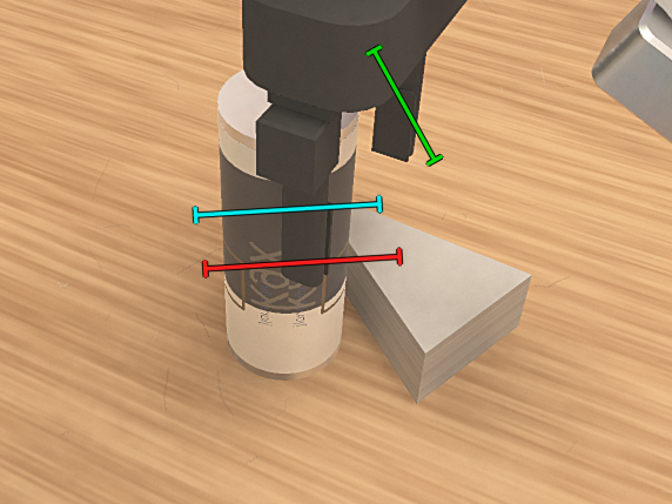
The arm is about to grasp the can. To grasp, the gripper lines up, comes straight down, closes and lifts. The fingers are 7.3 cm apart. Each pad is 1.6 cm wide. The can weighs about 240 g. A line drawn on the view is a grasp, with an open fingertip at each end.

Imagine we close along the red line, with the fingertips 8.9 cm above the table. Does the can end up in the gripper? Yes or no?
No
